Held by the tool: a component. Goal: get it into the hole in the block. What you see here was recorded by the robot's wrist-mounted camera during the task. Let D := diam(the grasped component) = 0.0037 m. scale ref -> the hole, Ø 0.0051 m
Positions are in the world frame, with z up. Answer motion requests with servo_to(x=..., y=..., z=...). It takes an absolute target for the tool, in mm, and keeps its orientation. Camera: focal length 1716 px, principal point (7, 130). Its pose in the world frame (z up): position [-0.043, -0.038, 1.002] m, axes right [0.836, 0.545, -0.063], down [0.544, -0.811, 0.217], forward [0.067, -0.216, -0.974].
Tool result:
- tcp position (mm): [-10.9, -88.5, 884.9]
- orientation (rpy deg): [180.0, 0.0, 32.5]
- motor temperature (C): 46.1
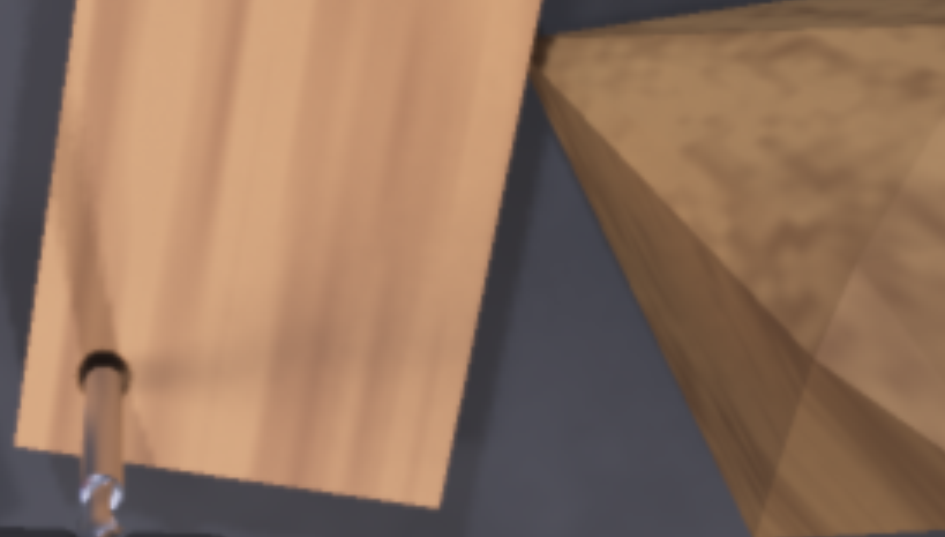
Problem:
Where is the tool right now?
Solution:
[-10.9, -88.5, 884.9]
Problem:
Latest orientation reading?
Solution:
[180.0, 0.0, 32.5]
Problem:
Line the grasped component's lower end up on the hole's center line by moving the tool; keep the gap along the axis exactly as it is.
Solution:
servo_to(x=-10.9, y=-88.5, z=884.9)
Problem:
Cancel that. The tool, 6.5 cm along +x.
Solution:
servo_to(x=54.1, y=-88.5, z=884.9)
